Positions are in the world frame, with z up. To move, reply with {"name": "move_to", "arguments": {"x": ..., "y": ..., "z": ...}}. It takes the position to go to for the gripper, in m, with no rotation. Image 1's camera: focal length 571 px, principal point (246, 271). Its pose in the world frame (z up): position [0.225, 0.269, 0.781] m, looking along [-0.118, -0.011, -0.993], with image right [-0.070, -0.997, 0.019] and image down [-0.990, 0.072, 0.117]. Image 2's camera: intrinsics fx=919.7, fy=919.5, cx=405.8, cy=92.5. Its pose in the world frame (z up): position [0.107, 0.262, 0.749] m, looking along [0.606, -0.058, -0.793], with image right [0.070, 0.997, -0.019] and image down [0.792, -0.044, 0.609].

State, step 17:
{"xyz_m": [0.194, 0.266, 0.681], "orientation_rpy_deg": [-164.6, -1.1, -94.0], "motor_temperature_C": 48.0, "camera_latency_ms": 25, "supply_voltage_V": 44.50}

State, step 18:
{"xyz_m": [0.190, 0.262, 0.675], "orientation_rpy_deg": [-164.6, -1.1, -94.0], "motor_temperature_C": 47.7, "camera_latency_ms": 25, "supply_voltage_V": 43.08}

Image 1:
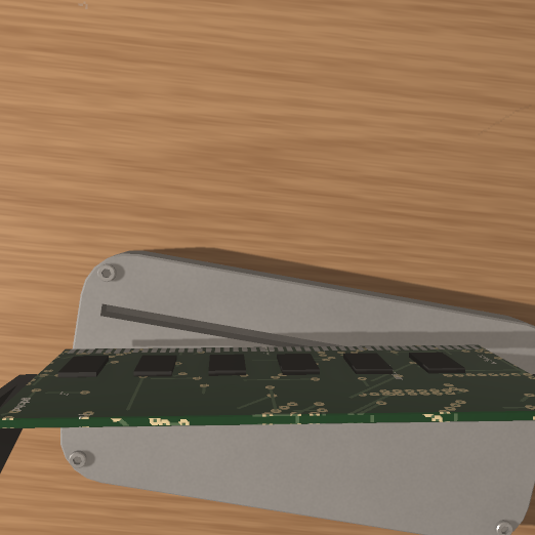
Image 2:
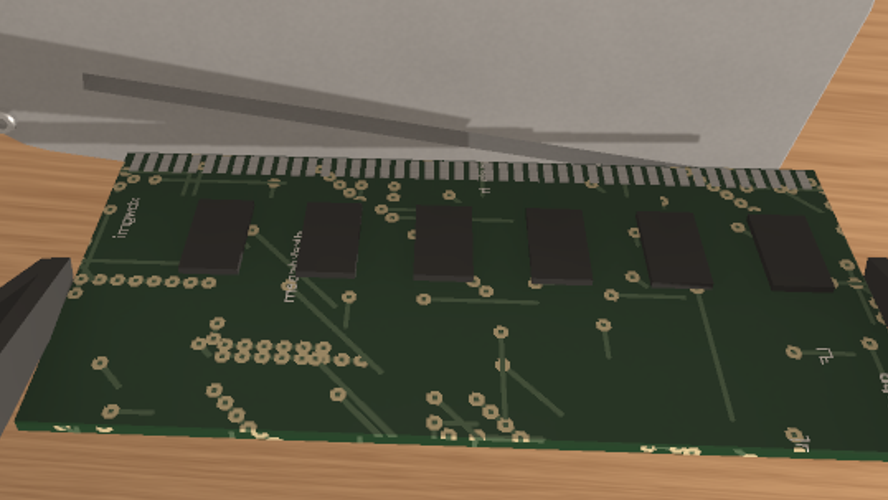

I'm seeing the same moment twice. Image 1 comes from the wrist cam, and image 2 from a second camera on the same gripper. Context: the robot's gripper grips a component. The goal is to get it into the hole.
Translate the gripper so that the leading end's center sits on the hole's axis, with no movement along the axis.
{"name": "move_to", "arguments": {"x": 0.189, "y": 0.256, "z": 0.675}}
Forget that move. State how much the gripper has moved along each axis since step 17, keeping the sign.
[-0.004, -0.004, -0.006]
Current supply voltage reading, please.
43.08 V
